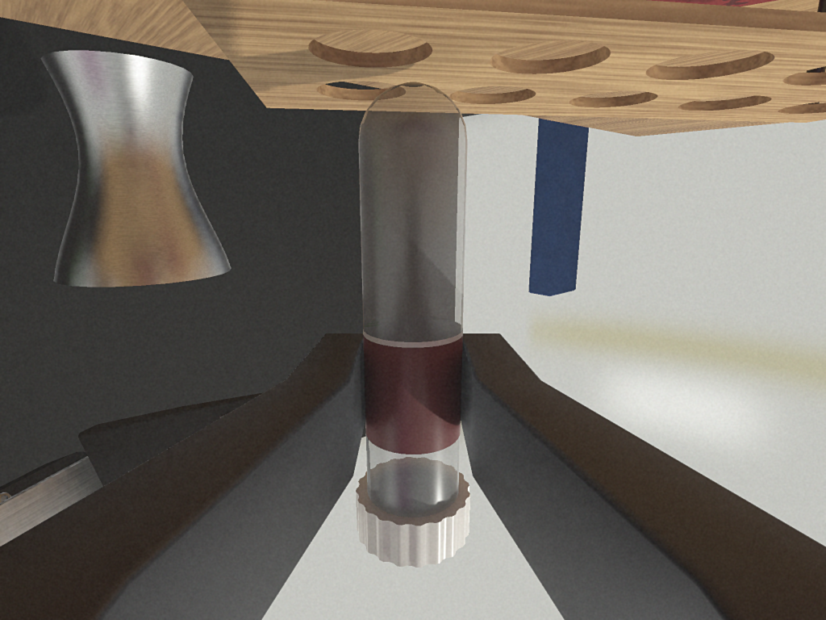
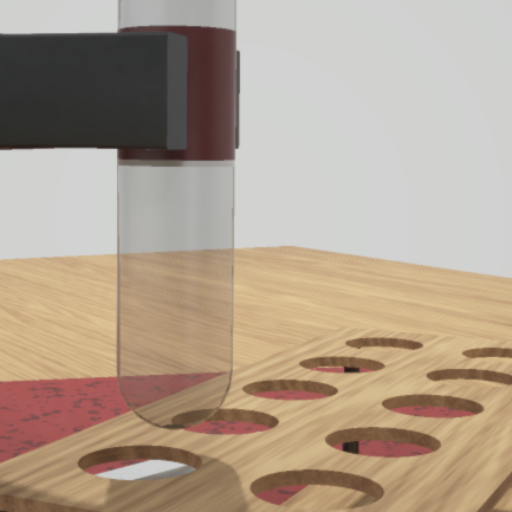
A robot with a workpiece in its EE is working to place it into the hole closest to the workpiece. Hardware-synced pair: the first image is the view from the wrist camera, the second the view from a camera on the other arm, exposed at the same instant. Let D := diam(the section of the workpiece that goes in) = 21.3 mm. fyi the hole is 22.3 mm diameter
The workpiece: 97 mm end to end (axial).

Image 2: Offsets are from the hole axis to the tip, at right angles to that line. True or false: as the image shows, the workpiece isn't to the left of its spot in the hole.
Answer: True
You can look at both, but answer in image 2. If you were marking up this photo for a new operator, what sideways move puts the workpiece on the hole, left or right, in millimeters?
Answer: Left, 6.2 mm
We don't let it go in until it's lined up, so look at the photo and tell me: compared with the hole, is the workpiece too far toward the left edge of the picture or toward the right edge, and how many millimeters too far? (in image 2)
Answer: Toward the right edge, 6.2 mm
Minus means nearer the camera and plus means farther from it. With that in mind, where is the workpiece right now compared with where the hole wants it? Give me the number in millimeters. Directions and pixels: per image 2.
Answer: +5.8 mm
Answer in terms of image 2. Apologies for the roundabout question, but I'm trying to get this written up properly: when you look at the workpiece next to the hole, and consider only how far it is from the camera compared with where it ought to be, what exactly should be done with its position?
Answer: Move it closer to the camera
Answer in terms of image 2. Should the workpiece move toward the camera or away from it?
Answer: toward
